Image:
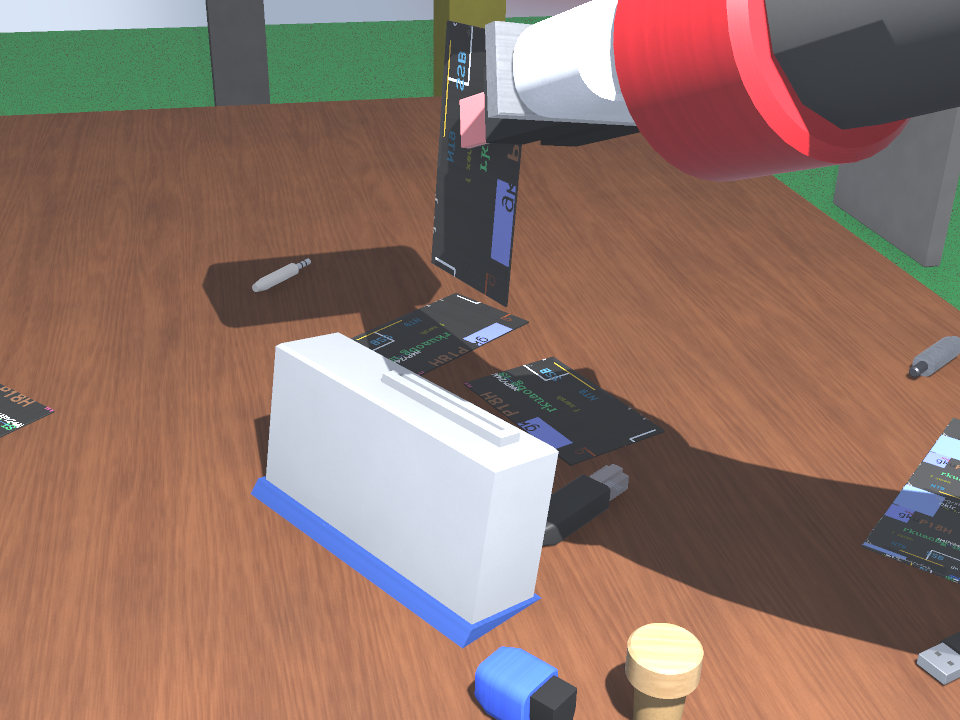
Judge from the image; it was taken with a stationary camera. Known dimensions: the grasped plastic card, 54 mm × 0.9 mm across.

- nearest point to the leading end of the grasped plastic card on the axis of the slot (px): [464, 284]
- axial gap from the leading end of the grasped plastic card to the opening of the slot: 44.1 mm
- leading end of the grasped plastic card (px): [467, 283]

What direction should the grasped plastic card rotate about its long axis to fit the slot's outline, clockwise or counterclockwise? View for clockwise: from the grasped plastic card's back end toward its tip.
counterclockwise
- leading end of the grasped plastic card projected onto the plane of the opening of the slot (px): [451, 399]
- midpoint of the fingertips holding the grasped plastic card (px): [474, 124]
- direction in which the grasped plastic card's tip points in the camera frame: [-0.08, 0.94, 0.34]
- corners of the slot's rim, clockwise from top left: [397, 374], [401, 373], [504, 428], [500, 430]
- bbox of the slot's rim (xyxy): [397, 373, 504, 430]

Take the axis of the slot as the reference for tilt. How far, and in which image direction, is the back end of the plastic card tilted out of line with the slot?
3° to the left
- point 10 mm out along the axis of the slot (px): [452, 375]

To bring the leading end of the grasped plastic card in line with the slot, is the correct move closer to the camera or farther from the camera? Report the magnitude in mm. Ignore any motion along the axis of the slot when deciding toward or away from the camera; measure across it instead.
1.4 mm closer
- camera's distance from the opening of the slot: 42.3 cm
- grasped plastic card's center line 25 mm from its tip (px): [472, 213]
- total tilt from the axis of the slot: 3 degrees
